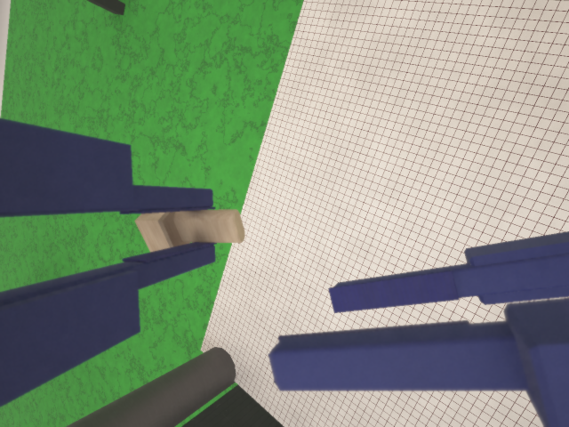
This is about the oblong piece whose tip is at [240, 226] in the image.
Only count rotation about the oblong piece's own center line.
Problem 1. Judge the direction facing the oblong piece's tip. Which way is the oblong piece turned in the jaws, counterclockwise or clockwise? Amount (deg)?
32.0° counterclockwise
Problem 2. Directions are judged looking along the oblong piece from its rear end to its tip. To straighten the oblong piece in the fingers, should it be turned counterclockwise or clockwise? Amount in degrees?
32.0° counterclockwise
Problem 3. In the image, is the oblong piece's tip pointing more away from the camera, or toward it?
toward
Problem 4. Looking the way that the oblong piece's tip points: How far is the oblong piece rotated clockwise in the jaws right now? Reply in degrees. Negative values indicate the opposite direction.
+32.0
